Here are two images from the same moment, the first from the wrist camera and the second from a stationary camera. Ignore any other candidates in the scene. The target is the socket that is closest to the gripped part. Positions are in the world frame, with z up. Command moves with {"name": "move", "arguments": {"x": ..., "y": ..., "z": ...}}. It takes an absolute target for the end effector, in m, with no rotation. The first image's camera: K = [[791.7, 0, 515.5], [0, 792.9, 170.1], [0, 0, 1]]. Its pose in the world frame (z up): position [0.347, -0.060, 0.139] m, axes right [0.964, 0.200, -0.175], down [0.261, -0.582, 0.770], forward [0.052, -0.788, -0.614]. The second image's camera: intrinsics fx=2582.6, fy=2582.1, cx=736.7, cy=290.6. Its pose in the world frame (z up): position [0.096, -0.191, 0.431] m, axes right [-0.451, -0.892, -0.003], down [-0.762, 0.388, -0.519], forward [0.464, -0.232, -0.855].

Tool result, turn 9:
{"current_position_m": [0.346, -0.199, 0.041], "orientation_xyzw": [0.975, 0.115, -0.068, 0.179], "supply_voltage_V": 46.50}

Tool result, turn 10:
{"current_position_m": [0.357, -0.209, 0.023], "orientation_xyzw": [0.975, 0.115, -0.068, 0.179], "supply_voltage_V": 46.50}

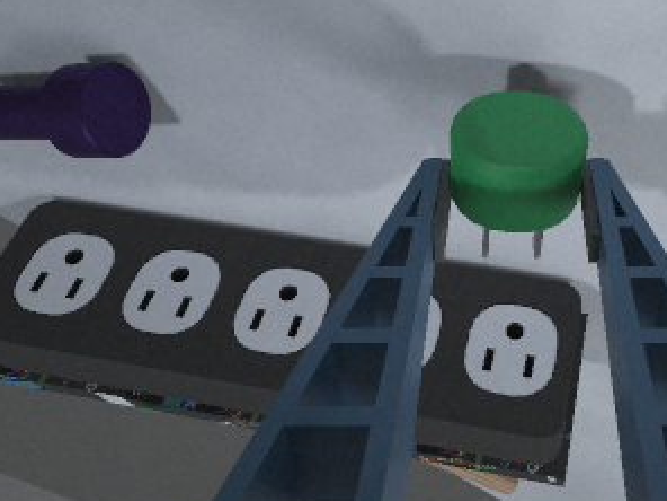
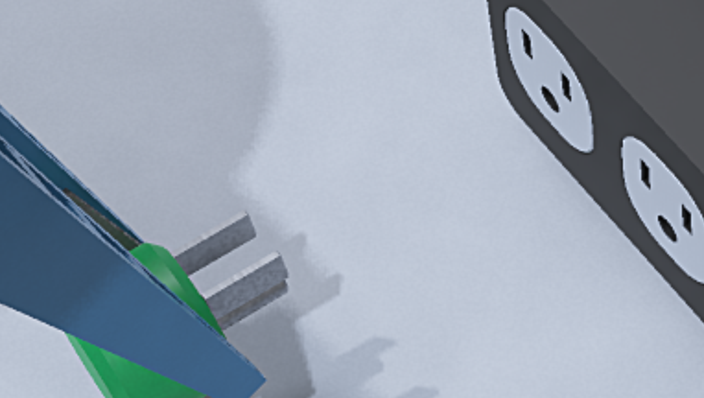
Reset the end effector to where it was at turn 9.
{"name": "move", "arguments": {"x": 0.346, "y": -0.199, "z": 0.041}}
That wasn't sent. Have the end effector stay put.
{"name": "move", "arguments": {"x": 0.357, "y": -0.209, "z": 0.023}}
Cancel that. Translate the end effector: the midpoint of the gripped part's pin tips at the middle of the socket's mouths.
{"name": "move", "arguments": {"x": 0.370, "y": -0.270, "z": 0.025}}
